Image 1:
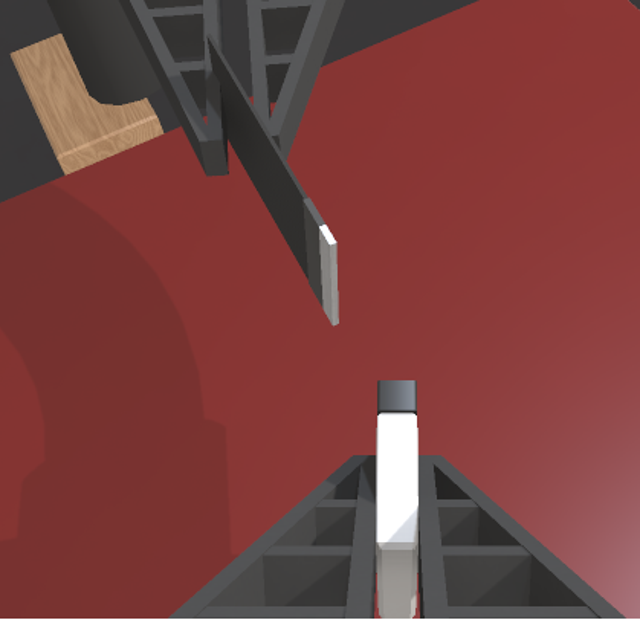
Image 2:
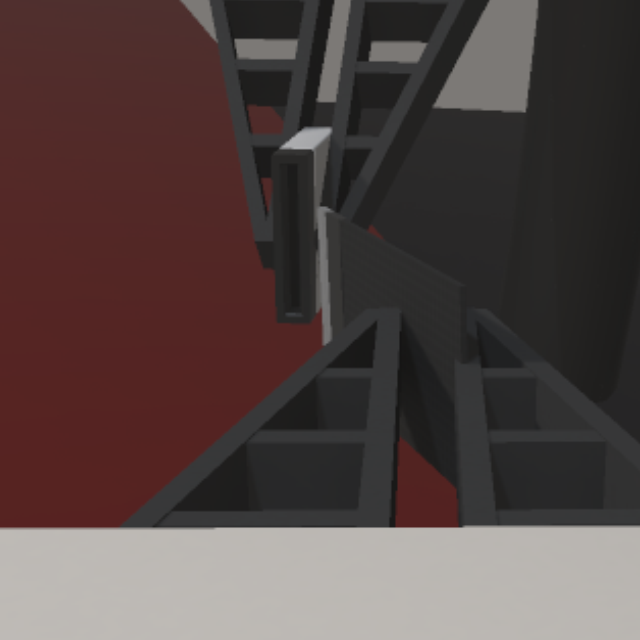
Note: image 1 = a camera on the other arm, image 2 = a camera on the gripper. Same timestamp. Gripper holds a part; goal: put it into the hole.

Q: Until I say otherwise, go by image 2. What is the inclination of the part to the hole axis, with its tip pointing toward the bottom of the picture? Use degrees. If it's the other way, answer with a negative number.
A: 3
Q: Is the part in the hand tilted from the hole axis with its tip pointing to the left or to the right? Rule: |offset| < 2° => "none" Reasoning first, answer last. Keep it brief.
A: Tip at (324, 288)
30 mm back along its center line: (397, 342)
If it were straight, that would be at (276, 360)
The difference has a component of 116.7 px to the right
At about 8.58 px/mm, that's 116.7 / 8.58 = 13.6 mm
Its back end leans asin(13.6 / 30) = 27° that way, so its tip points to the left
Final answer: Left
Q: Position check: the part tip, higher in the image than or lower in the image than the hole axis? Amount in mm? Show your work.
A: Tip at (324, 288), hole at (291, 240)
Gap along the axis ≈ 27.1 mm
Pushed straight in, it lands at (357, 240)
Its miss has a component of 1.9 px toward the top of the picture
Scale that way ≈ 6.33 px/mm
Offset = 1.9 / 6.33 = 0.3 mm
Final answer: 0.3 mm higher
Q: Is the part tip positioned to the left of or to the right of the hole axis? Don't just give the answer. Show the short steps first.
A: Tip at (324, 288), hole at (291, 240)
Gap along the axis ≈ 27.1 mm
Pushed straight in, it lands at (357, 240)
Its miss has a component of 66.3 px to the right
Scale that way ≈ 6.41 px/mm
Offset = 66.3 / 6.41 = 10.3 mm
Final answer: Right
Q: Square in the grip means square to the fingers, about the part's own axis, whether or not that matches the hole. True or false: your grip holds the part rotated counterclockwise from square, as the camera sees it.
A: True
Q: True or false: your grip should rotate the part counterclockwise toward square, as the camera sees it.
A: False
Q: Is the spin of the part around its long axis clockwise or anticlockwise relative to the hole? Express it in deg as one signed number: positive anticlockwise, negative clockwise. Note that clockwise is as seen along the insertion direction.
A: 1
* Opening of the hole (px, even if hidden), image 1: (397, 428)
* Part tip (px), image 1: (334, 286)
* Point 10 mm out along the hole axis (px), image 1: (397, 374)
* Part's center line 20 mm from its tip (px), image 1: (284, 201)
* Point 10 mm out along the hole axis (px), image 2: (277, 257)
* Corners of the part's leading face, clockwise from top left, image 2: (316, 207), (325, 206), (332, 367), (324, 368)
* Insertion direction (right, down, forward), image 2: [0.09, -0.30, 0.95]
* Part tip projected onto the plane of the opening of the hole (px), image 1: (329, 427)
